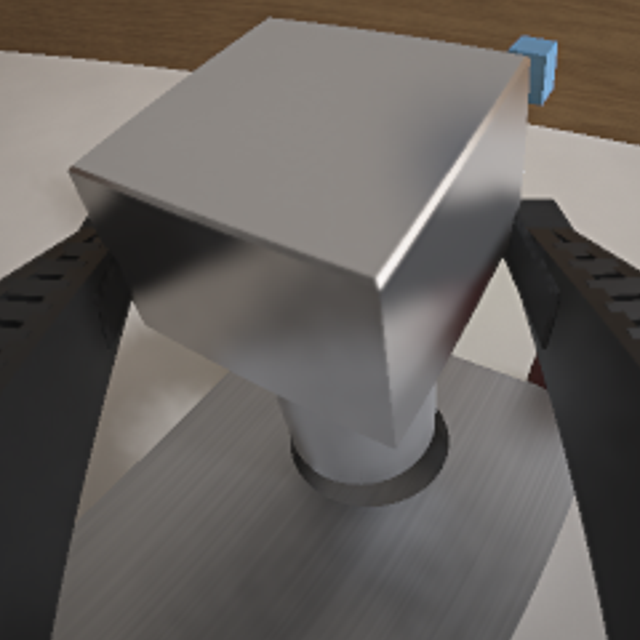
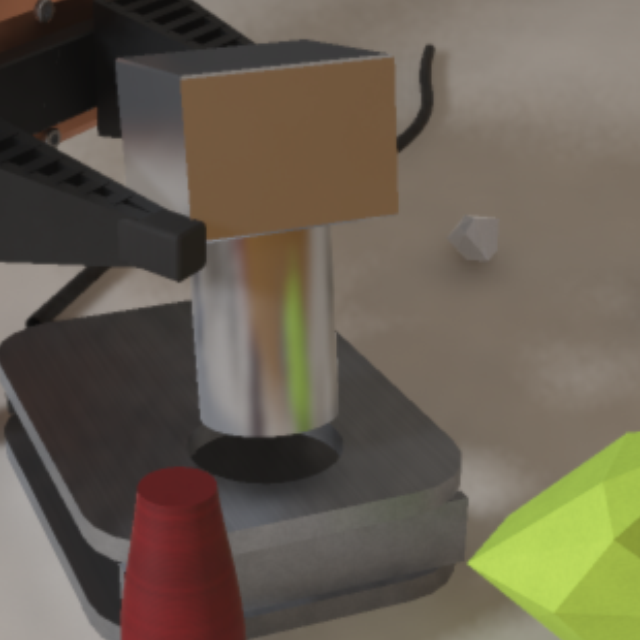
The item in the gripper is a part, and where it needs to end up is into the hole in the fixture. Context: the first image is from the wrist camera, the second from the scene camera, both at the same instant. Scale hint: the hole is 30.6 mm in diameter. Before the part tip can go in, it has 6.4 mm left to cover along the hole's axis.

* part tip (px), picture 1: (362, 419)
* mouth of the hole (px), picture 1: (369, 438)
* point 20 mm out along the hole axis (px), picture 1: (369, 372)
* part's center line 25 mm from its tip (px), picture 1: (348, 340)
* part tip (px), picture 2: (269, 412)
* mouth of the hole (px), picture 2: (265, 444)
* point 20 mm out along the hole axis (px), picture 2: (264, 351)
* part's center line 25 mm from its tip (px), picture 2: (262, 286)
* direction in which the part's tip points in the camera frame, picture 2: [0.06, 0.93, 0.35]
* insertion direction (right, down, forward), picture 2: [0.01, 0.88, 0.48]
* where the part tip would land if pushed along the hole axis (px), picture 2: (269, 441)
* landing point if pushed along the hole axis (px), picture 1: (362, 438)
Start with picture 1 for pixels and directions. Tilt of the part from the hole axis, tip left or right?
right
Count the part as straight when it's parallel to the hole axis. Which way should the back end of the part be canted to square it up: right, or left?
It should be canted right.
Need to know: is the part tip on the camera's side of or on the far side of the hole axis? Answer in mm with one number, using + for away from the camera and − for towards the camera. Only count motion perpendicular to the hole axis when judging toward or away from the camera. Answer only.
0
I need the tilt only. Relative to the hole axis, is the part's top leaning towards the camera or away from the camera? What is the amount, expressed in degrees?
7 degrees towards
